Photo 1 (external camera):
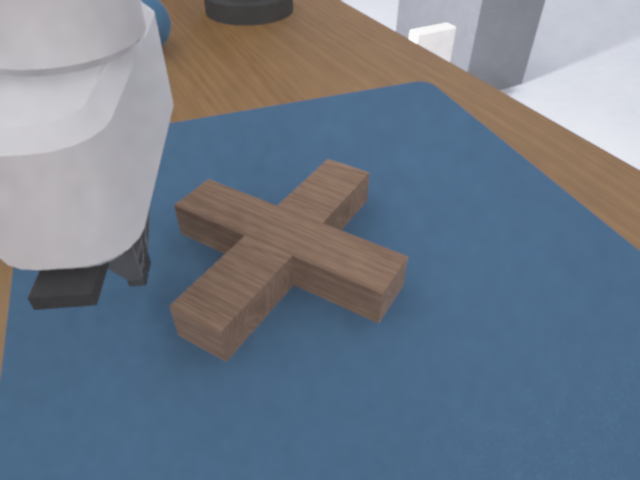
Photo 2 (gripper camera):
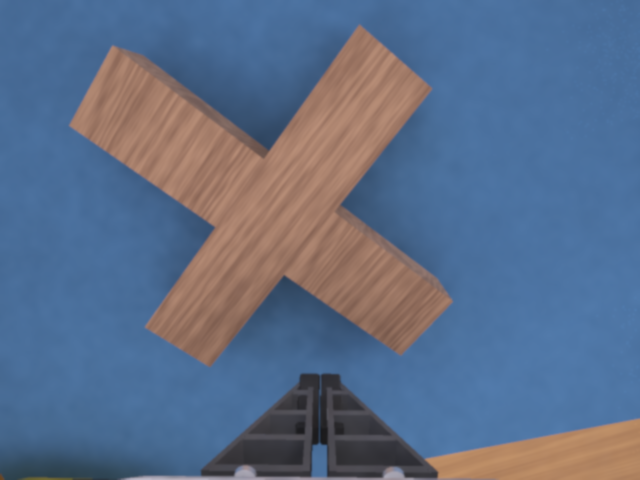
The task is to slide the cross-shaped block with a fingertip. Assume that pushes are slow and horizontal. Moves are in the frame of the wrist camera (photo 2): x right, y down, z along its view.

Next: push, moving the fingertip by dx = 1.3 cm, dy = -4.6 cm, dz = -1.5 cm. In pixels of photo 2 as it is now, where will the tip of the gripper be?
(358, 260)

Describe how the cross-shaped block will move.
It slides, and turns counterclockwise by about 20° (seen from above).

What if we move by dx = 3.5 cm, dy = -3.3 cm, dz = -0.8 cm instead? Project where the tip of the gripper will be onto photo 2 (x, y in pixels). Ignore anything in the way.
(419, 294)

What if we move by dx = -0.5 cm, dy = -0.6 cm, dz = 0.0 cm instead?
(307, 364)

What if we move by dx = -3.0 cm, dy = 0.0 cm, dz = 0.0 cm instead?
(240, 381)

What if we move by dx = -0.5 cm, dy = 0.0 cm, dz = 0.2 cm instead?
(308, 379)

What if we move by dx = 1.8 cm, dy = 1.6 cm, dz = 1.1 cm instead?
(364, 412)
